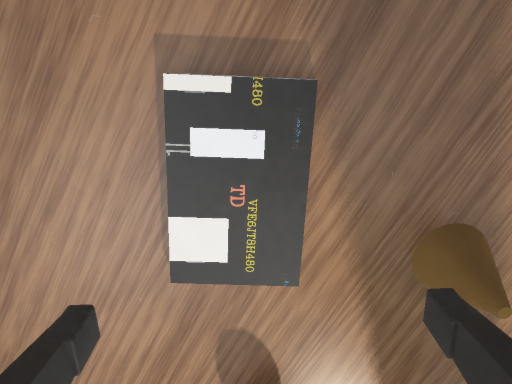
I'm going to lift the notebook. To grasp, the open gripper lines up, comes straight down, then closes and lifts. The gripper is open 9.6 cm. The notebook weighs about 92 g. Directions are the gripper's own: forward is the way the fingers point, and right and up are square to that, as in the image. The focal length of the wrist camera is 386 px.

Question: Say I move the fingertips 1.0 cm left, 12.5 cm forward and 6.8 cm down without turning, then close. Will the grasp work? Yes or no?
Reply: No
